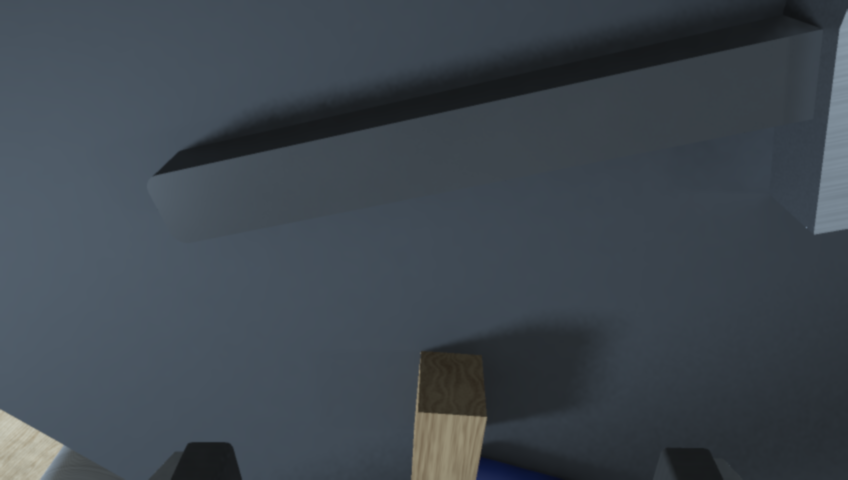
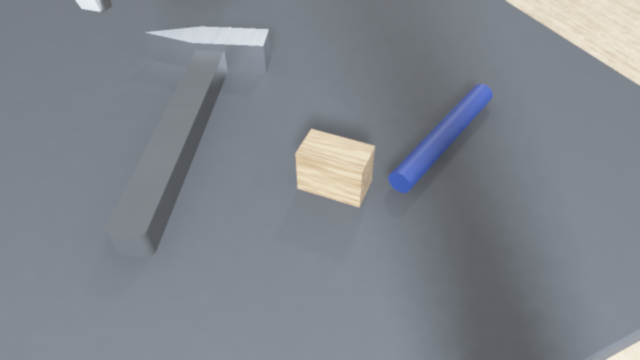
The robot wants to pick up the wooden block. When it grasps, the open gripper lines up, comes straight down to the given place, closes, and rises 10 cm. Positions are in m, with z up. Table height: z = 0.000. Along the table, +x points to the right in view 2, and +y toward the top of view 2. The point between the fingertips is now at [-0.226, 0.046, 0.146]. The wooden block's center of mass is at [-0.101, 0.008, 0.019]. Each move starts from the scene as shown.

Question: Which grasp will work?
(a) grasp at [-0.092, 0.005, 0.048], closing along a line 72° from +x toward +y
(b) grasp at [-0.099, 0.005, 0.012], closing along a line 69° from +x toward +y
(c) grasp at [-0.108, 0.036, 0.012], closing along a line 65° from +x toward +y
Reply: (b)

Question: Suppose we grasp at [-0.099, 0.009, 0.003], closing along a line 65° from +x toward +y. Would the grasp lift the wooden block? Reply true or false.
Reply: true

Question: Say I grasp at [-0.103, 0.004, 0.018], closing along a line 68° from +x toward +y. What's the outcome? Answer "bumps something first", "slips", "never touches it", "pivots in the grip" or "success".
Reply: success

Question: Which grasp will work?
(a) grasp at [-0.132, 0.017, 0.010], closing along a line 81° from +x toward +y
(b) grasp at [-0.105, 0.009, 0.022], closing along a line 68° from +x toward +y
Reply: (b)

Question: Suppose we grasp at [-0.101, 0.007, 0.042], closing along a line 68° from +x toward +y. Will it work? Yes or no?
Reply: No

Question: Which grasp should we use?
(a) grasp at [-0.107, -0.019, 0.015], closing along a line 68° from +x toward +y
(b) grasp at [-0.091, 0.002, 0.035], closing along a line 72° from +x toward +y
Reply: (b)

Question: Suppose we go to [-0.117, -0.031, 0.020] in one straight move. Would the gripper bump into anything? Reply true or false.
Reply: true

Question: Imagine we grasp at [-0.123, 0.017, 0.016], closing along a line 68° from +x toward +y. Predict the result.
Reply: It's held firmly, and lifts cleanly.

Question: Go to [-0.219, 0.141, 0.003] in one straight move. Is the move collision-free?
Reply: No.
